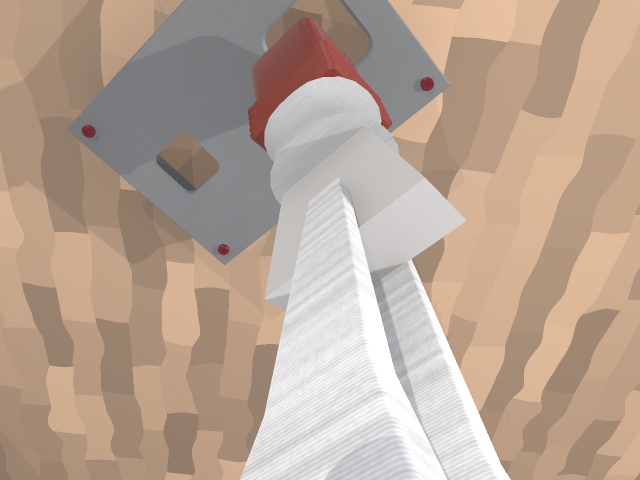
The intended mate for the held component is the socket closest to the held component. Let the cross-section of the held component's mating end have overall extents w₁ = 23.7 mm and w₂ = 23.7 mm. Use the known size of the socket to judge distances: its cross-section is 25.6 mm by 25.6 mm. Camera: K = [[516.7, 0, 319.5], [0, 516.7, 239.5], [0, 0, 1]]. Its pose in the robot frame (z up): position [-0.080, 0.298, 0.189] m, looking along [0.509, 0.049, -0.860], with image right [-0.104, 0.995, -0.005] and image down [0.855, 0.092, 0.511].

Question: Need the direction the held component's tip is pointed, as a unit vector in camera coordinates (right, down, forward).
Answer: [-0.15, -0.67, 0.73]

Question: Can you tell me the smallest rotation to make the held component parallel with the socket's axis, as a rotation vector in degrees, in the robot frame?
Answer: [10, -11, 0]

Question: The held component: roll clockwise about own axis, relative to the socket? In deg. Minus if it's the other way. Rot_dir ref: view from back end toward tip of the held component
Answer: -1

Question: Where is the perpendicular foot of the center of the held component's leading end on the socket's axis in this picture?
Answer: (317, 51)

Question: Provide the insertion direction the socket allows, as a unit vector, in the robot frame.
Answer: [0.00, 0.00, -1.00]

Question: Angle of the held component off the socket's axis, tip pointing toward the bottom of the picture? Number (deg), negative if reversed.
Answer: -12

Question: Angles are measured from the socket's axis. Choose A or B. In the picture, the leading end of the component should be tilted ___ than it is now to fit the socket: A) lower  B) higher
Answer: A

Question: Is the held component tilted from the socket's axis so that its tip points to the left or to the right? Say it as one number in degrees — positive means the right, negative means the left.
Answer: -9

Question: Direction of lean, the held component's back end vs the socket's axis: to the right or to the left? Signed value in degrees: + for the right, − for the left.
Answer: 9

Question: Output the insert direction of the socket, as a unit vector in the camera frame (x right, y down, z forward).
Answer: [0.00, -0.51, 0.86]

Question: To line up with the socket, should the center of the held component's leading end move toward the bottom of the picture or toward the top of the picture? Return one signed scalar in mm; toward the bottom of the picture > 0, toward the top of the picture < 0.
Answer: -5.2

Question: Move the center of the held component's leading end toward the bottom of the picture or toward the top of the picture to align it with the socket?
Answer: Up

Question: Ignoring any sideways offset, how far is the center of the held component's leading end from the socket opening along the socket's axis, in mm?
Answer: Can't tell exactly when looking along the axis: probably 9 to 27 mm. A look from the side would help.

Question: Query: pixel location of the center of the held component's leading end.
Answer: (303, 69)

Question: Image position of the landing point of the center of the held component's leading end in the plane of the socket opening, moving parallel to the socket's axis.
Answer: (304, 61)

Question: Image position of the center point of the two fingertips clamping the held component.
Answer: (358, 221)

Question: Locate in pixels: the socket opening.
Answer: (317, 43)

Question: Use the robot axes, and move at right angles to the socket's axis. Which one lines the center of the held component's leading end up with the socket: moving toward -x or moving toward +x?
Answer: -x

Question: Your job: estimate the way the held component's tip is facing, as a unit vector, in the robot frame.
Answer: [-0.18, -0.18, -0.97]
